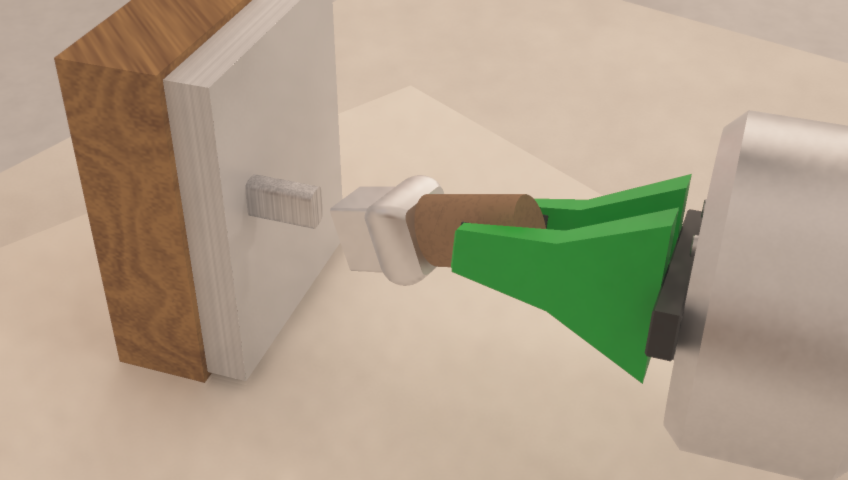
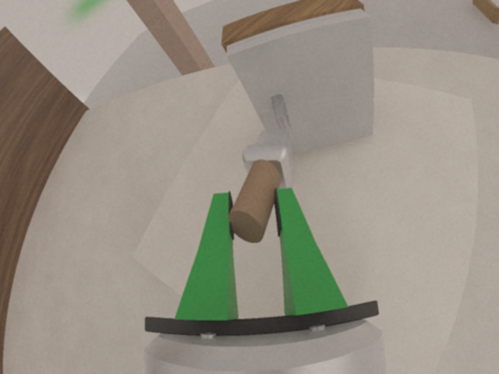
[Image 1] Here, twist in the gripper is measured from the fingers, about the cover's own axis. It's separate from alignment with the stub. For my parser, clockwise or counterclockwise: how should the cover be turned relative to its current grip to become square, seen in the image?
clockwise
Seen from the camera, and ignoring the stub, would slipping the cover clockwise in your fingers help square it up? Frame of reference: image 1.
Yes
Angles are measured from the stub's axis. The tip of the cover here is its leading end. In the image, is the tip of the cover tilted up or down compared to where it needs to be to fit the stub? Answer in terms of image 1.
down
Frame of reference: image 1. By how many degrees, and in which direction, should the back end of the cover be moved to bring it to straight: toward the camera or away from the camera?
24°, away from the camera
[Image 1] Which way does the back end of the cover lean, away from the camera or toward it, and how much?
Toward the camera, 24 degrees.
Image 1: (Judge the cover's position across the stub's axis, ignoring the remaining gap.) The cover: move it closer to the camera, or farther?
Farther
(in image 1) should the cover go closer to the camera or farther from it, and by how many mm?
farther from the camera, 4.0 mm
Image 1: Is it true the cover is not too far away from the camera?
Yes
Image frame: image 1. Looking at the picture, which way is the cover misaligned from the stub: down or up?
Down
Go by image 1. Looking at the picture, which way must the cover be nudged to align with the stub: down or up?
Up
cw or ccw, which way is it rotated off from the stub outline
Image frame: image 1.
cw
